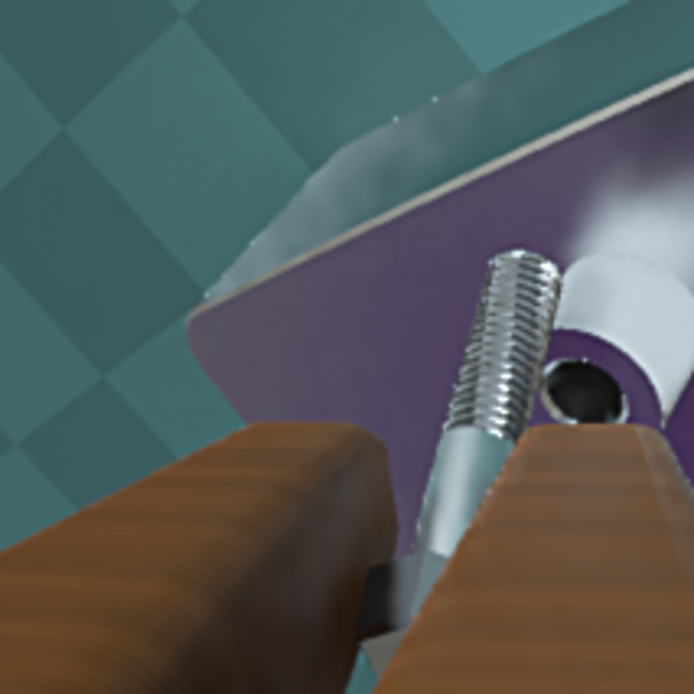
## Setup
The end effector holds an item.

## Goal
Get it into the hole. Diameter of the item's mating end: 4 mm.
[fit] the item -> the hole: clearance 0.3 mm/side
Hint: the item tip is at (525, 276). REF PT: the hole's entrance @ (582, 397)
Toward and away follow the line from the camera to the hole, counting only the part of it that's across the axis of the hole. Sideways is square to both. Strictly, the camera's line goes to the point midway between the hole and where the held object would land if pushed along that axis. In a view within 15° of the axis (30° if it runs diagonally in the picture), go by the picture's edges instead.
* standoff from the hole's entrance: 1.9 mm
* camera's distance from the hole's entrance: 9.5 cm
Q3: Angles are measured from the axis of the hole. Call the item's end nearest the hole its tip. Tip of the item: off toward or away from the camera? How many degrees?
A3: Toward, 5°
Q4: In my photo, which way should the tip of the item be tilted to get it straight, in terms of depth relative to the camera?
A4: Away from the camera
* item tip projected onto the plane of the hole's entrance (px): (540, 255)
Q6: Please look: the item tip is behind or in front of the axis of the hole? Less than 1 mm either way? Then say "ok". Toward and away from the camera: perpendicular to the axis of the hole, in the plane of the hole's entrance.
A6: in front
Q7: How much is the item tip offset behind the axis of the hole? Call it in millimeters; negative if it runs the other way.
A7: -6.8
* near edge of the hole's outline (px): (600, 372)
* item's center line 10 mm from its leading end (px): (484, 433)
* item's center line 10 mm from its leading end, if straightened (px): (441, 396)
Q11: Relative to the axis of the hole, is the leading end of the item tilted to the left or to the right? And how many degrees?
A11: 15 degrees left
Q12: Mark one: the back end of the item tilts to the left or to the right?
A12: right
